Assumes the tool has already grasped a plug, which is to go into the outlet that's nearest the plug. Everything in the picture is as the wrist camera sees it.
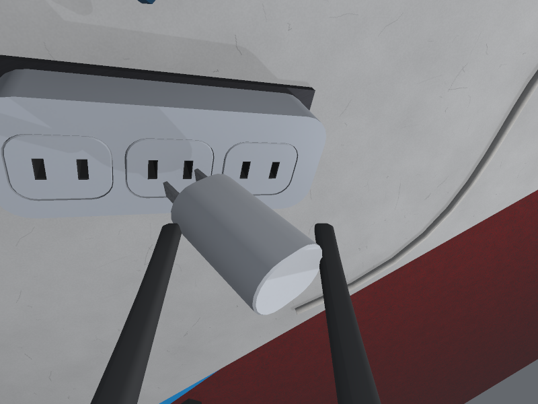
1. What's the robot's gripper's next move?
Swing the plug's tail end 21 deg left, pivoting on its tip. Roll it 13 deg clockwise, as seen from its tail end. Move the plug 2.8 mm left and 3.5 mm toward the camera. Then push it straight in.
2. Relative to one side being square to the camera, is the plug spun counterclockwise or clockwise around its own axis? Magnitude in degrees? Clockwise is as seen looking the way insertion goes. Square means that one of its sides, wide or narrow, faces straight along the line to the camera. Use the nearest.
30 deg clockwise
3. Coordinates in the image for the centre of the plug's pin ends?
(181, 181)
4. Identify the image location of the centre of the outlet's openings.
(170, 169)
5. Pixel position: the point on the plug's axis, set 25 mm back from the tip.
(219, 216)
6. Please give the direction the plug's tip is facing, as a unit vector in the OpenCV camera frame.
[-0.64, -0.48, 0.60]
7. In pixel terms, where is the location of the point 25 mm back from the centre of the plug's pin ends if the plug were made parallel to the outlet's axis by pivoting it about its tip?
(193, 225)
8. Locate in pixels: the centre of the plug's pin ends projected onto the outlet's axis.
(172, 175)
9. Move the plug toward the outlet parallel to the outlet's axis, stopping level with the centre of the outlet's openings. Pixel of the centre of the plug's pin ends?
(180, 175)
